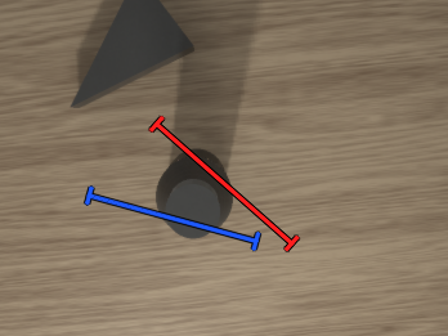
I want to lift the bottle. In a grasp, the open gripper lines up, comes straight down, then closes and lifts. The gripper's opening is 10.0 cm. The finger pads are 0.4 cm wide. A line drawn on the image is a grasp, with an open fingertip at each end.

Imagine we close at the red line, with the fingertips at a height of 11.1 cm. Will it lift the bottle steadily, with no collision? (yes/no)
no
